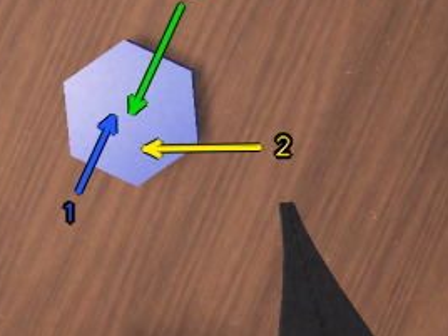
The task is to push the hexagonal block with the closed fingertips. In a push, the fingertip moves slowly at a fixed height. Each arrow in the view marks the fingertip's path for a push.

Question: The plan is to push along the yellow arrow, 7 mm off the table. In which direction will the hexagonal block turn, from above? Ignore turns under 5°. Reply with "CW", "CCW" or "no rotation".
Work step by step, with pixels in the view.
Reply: The push goes from [259, 147] to [145, 148].
In the view, it goes mostly left.
The center of mass is at [133, 111].
The push's line passes below the center of mass.
Pushing left, below the center of mass, turns it clockwise.
Answer: CW
